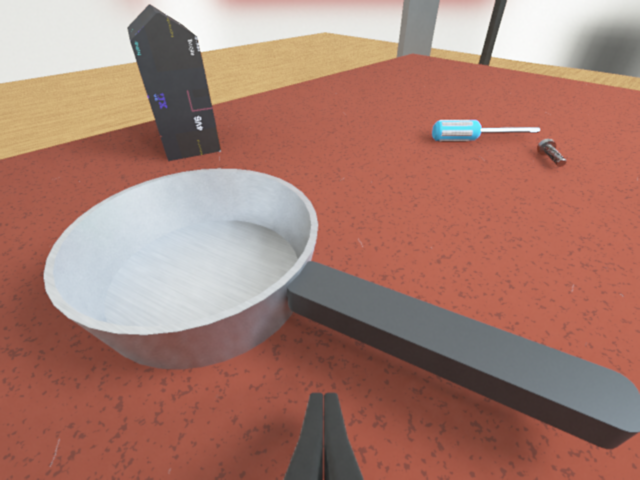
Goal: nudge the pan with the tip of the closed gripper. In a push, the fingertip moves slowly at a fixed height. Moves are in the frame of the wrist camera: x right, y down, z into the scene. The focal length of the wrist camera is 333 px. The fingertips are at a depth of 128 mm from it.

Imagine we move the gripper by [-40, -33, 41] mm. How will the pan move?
It slides along with almost no turn.

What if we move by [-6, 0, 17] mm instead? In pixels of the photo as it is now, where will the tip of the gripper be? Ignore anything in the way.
[309, 392]

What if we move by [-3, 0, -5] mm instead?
[315, 418]
